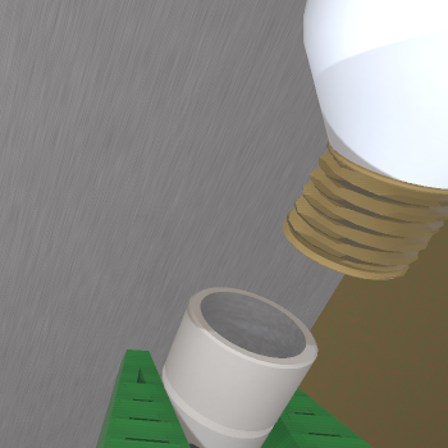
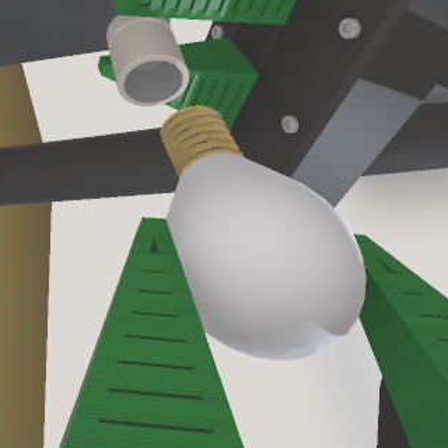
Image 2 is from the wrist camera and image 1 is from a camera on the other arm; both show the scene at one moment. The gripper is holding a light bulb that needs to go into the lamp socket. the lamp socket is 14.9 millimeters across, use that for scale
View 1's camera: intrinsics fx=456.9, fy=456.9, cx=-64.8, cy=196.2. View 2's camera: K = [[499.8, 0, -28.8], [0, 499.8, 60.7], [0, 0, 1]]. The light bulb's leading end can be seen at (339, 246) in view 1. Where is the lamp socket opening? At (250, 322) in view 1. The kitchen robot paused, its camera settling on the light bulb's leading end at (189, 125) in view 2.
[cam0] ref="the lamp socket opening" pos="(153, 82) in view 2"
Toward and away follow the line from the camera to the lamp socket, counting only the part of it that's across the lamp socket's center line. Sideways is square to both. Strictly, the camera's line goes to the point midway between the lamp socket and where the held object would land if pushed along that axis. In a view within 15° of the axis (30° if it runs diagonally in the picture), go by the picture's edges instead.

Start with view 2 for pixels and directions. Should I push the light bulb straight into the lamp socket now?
Not yet. Swing the light bulb's back end 5° left and 3° closer to the camera, pivoting on its leading end. Shift the light bulb 5.0 mm left and 1.1 mm farther from the camera. Then guide it straight in.
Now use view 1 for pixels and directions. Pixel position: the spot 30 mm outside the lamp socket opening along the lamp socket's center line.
(334, 152)
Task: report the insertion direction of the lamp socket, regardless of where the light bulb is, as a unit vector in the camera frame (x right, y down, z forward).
[-0.03, 0.87, 0.48]
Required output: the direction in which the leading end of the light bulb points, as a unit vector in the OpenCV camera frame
[-0.02, 0.82, 0.57]
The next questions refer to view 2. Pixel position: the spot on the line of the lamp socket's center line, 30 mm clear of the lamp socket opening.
(181, 175)
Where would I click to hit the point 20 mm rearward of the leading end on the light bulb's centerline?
(226, 199)
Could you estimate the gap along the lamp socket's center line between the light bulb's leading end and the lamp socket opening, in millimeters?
18.0
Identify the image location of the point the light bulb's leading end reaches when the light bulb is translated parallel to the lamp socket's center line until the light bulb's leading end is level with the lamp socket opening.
(171, 74)
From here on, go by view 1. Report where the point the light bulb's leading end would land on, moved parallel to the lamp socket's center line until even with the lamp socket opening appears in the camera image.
(285, 341)
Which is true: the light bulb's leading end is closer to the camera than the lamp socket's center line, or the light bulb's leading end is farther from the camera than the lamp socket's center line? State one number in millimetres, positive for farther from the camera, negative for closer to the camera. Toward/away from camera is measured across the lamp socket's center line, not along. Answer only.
-0.8
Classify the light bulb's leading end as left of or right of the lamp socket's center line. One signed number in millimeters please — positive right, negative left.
5.0
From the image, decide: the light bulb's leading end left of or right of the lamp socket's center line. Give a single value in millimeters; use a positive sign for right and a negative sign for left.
5.0
